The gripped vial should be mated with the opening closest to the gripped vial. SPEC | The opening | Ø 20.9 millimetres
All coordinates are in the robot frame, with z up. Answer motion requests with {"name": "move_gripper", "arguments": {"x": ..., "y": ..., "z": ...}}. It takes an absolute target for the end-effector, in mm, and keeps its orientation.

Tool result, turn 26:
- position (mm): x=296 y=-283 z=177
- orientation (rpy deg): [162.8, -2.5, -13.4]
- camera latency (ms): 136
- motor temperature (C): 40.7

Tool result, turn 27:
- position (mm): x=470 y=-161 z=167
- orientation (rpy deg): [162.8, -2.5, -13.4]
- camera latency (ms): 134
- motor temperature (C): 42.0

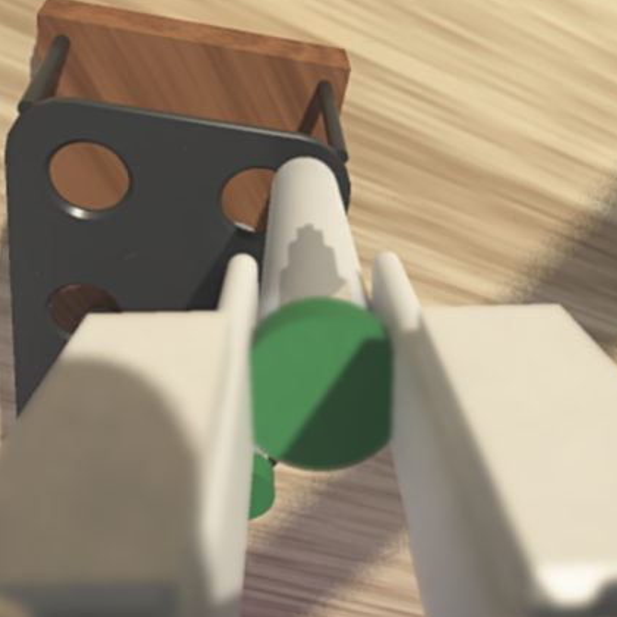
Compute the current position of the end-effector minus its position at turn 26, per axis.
x=174 y=122 z=-10
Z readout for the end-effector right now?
167
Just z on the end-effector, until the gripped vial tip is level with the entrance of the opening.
{"name": "move_gripper", "arguments": {"x": 470, "y": -161, "z": 156}}
